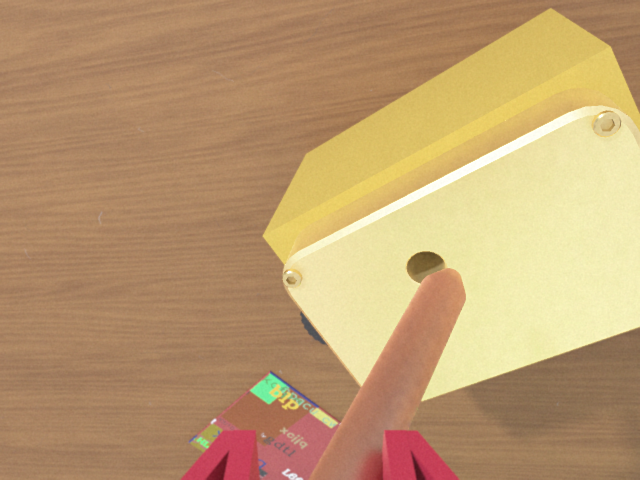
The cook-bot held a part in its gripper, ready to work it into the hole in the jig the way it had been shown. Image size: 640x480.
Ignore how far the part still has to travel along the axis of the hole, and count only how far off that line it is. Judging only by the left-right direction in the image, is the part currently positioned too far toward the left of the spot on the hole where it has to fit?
No
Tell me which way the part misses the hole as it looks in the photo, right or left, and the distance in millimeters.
Right, 5.3 millimeters
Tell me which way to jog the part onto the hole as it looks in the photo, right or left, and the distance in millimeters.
Left, 5.3 millimeters
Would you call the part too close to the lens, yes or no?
Yes
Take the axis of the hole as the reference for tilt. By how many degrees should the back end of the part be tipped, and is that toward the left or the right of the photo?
18°, toward the right.
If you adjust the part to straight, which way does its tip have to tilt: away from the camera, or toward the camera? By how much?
Away from the camera, 2 degrees
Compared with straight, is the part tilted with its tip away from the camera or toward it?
It's tilted with its tip toward the camera.
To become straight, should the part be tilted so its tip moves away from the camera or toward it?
It should be tilted so its tip moves away from the camera.
